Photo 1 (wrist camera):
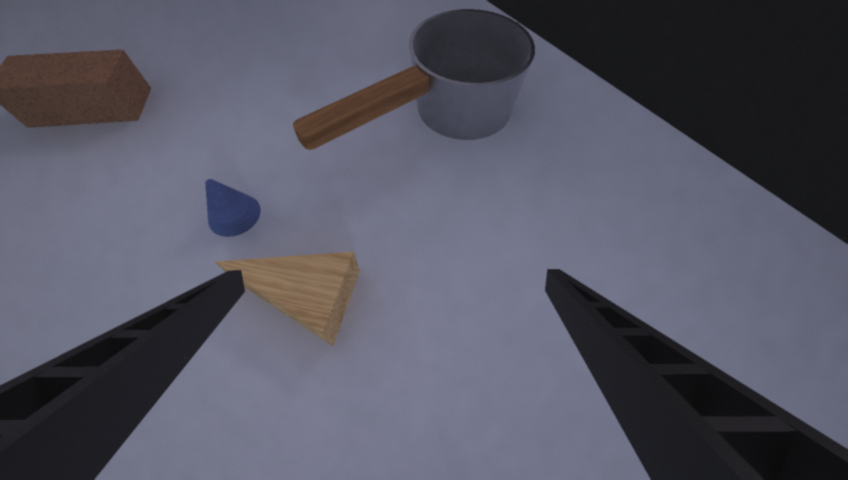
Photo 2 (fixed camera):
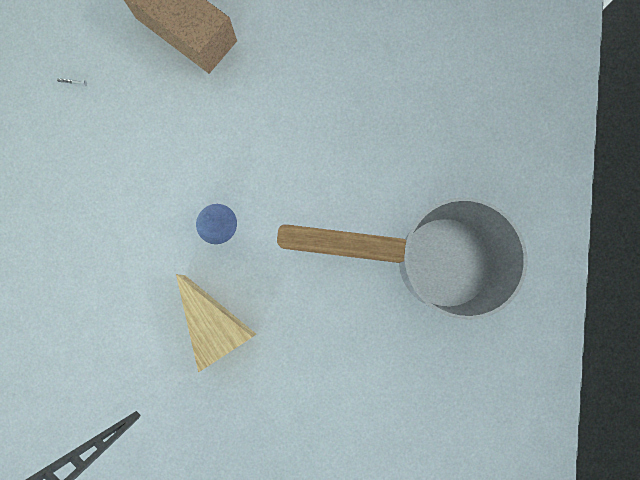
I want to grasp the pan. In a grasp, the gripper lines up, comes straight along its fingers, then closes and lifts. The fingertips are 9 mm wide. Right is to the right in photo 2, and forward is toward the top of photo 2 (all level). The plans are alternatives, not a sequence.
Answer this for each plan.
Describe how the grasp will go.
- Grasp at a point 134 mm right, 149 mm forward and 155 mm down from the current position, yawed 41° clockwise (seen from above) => A finger hits the table on the way in.
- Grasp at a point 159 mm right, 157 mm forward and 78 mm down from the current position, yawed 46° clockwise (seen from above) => The fingers miss it, and close on air.
